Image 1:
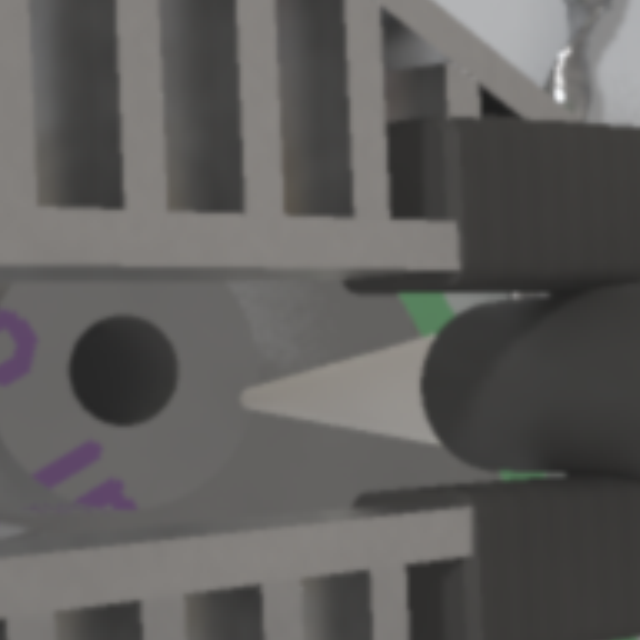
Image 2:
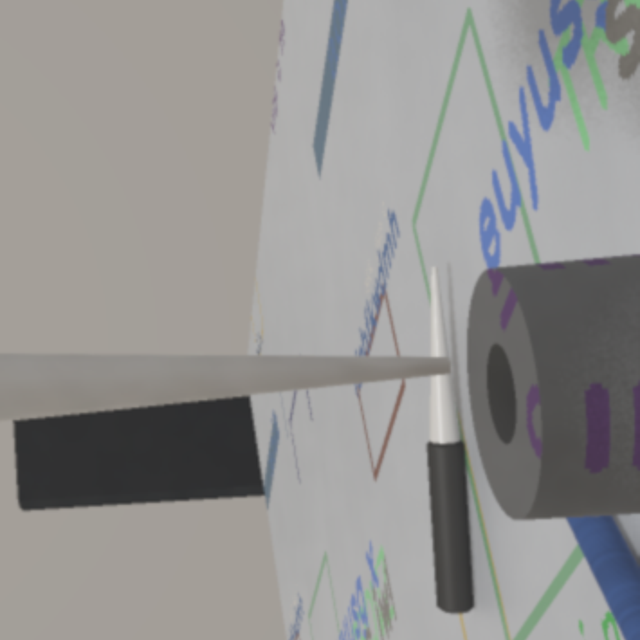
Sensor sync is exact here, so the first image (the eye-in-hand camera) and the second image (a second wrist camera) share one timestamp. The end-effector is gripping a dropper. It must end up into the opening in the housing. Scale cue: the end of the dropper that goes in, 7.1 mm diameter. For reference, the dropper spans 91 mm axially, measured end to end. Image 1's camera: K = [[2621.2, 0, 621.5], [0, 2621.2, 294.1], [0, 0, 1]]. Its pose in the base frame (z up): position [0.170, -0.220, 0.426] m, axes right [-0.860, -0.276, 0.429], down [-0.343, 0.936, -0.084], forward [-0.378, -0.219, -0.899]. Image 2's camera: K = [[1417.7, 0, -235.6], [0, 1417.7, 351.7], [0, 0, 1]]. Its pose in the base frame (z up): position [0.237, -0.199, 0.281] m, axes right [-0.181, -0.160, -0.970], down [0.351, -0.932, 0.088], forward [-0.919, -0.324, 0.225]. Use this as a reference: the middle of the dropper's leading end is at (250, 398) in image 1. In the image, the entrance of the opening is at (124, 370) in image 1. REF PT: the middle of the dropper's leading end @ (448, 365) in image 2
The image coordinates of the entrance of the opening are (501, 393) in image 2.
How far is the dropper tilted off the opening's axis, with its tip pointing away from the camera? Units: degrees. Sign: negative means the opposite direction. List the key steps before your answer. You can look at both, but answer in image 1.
If it were straight, the dropper would be seen about 18° from end-on
It's seen about 16° from end-on
Its rear end leans 18 - 16 = 2° toward the camera, so its tip points away from the camera
Final answer: 2
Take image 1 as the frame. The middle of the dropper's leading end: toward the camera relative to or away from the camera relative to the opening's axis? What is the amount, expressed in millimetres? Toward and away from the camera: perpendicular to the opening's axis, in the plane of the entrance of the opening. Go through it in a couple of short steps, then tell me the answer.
Image 1: tip at (250, 398), opening at (124, 370)
Image 2: tip at (448, 365), opening at (501, 393)
Let g be the gap along the axis, d the offset away from image 1's camera, and s the offset downward in image 1
s ≈ 3.5 mm
In image 1 it looks 7.9 mm out along the axis: 0.26 g + 0.96 d - 0.04 s = 7.9
In image 2 it looks 3.5 mm out along the axis: 0.97 g + 0.24 d + 0.03 s = 3.5
Solving: g = 1.5 mm, d = 8.0 mm
Final answer: away, 8.0 mm
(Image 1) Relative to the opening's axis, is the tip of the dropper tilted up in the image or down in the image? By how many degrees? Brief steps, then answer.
Tip at (250, 398)
50 mm back along its center line: (528, 385)
If it were straight, that would be at (544, 351)
The difference has a component of 29.9 px down in the image
At about 19.52 px/mm, that's 29.9 / 19.52 = 1.5 mm
Its rear end leans asin(1.5 / 50) = 2° that way, so its tip points up in the image
Final answer: up, 2°
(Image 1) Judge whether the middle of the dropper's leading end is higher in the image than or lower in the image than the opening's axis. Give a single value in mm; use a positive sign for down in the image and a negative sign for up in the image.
3.5
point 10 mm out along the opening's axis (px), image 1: (164, 361)
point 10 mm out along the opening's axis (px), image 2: (358, 404)
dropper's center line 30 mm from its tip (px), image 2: (69, 383)
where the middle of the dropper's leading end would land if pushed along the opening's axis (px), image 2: (469, 363)
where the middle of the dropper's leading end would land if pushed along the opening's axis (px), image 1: (243, 399)
